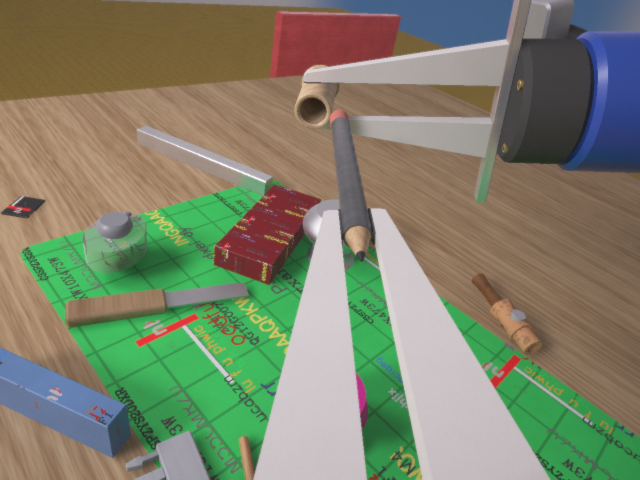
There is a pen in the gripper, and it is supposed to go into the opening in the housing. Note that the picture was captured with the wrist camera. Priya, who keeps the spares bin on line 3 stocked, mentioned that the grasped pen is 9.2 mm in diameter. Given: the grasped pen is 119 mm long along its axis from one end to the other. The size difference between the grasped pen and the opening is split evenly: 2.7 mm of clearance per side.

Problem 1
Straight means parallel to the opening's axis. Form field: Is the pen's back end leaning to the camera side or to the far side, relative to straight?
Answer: The back end leans 6° to the camera side.
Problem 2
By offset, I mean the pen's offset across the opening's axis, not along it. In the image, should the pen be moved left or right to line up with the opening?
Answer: Left
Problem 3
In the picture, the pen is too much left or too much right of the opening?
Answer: Too much right
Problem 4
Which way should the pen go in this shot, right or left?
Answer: It should go left.
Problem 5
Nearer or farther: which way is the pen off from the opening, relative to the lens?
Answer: Nearer
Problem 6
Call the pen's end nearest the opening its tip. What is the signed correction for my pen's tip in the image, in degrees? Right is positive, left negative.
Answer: 6°
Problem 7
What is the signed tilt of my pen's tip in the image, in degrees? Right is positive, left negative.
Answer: -6°
